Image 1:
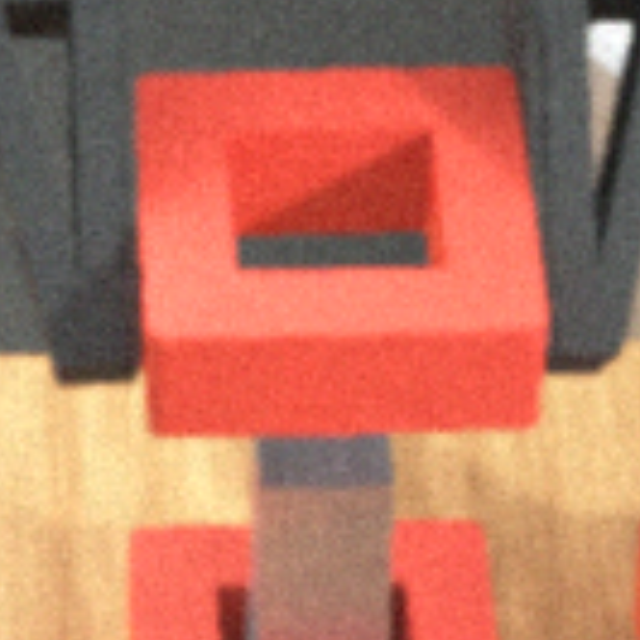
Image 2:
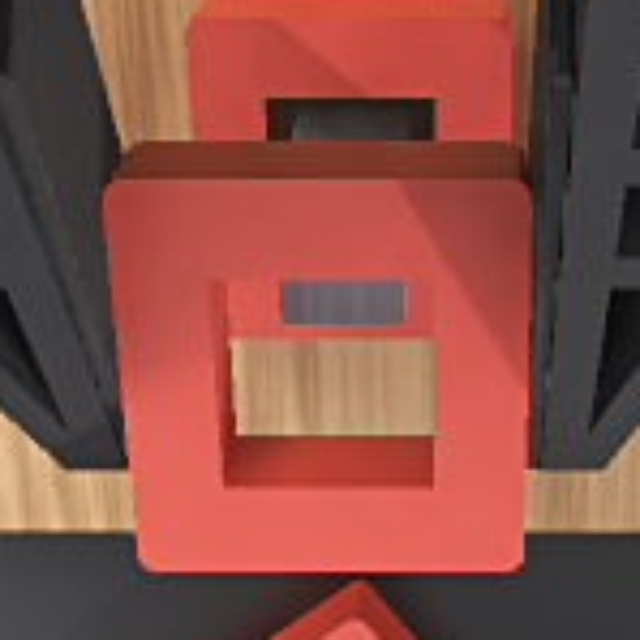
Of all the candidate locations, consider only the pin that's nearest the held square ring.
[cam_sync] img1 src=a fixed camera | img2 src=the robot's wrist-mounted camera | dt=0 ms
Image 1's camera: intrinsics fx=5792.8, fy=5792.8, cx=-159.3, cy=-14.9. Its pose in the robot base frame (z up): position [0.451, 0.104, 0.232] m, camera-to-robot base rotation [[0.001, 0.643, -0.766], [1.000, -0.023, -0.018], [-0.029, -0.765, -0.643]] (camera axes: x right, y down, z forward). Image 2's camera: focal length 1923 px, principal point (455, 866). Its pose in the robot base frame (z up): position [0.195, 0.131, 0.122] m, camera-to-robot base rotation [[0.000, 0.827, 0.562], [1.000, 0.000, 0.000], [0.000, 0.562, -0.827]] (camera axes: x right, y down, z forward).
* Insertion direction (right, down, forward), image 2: [0.00, -0.56, 0.83]
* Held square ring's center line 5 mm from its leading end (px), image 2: (327, 370)
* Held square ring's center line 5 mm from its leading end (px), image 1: (333, 233)
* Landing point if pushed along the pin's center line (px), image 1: (326, 450)
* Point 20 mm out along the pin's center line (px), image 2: (320, 385)
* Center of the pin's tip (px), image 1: (323, 440)
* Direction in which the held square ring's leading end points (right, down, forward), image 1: [0.03, 0.76, 0.64]
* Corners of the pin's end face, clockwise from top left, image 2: (274, 198), (402, 198), (404, 323), (280, 323)
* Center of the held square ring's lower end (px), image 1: (331, 303)
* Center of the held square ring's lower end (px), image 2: (332, 337)
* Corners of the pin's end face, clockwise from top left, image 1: (253, 395), (385, 392), (395, 486), (260, 489)
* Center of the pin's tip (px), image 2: (340, 262)
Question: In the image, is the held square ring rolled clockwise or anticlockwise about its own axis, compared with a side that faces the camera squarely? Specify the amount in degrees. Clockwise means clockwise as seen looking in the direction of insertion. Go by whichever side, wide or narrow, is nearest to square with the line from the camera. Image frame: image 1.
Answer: 5.0° anticlockwise
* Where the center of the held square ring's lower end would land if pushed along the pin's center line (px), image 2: (342, 275)
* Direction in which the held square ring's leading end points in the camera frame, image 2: [0.00, -0.56, 0.83]
